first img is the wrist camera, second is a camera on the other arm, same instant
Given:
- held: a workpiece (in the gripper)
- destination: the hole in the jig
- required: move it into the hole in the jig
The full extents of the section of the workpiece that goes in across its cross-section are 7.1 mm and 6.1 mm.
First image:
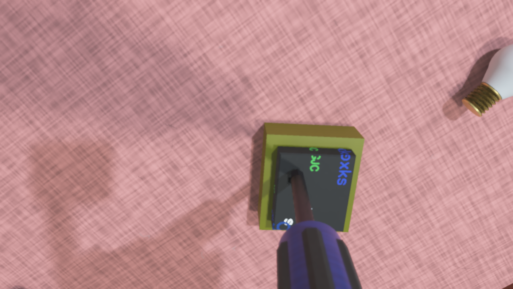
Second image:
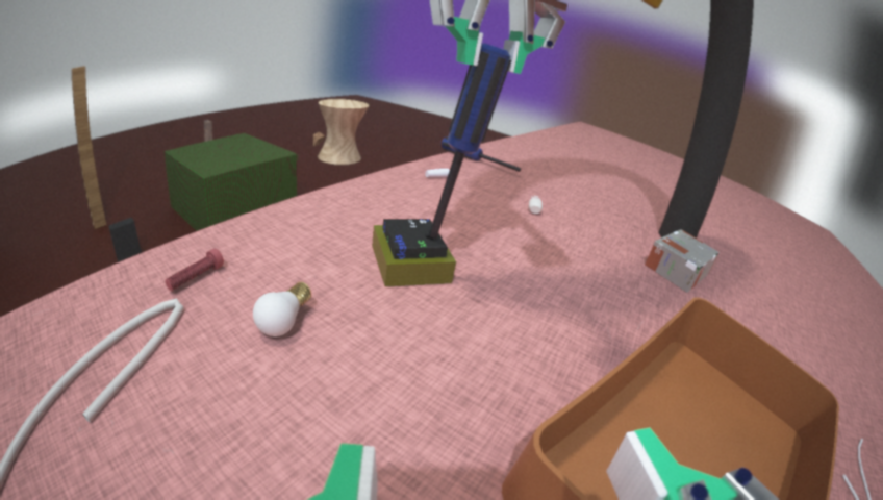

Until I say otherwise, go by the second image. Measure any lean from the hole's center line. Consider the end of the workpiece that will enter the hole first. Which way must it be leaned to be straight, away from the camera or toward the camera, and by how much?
Toward the camera, 3.7°
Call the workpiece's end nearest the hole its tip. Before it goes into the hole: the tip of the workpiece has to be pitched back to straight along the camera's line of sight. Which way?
Toward the lens
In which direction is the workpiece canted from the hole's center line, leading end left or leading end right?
left
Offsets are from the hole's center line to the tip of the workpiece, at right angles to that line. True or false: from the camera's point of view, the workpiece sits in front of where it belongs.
True
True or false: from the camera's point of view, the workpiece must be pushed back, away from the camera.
True
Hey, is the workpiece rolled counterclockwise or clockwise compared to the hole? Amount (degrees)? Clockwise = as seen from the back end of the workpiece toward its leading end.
counterclockwise, 0.1°
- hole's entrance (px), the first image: (294, 179)
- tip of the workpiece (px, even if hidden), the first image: (296, 174)
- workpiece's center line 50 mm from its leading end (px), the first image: (304, 217)
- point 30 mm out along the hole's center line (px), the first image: (303, 209)
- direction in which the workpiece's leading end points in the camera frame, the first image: [0.04, -0.26, 0.97]
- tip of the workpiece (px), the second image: (432, 236)
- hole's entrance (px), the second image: (430, 236)
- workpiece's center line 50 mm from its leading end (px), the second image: (451, 178)
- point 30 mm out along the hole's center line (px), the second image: (436, 201)
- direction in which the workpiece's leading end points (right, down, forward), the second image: [-0.27, 0.80, 0.53]
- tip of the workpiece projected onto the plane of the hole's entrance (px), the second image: (432, 239)
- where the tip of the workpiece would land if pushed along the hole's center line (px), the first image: (295, 172)
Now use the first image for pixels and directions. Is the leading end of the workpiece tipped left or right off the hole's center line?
right
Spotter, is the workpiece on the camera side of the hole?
Yes
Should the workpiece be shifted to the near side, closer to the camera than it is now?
No
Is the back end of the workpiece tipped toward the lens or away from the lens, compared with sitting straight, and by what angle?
Toward the lens, 7.6°
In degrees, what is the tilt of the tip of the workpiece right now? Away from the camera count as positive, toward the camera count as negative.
+7.6°
